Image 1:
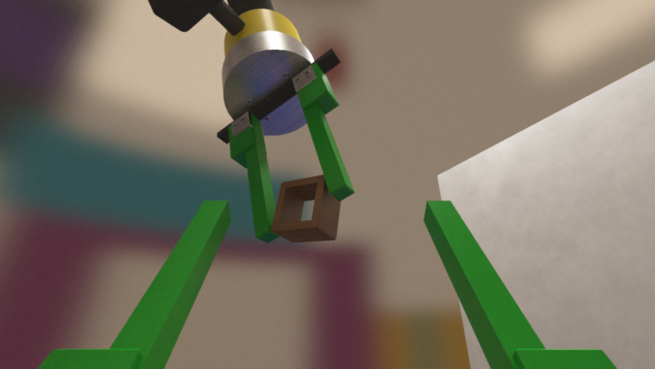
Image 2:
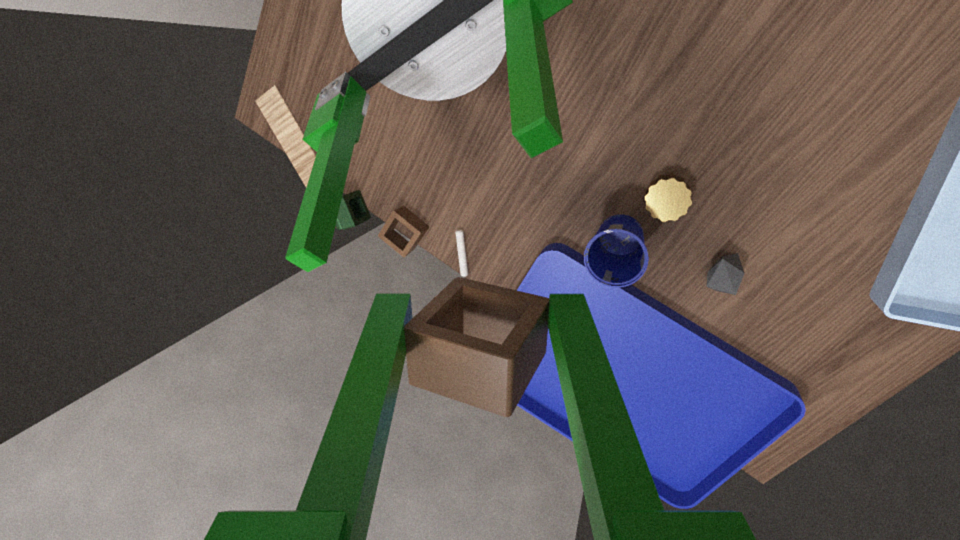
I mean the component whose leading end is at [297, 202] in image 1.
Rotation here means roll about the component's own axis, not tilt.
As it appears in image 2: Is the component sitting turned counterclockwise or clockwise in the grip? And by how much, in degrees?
Clockwise, 25°
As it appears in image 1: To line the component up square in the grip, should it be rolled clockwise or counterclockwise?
Counterclockwise
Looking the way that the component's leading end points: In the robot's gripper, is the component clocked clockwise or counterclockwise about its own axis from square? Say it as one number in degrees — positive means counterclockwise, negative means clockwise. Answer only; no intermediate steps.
25
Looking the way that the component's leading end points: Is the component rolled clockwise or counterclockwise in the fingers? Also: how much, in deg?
Counterclockwise, 25°
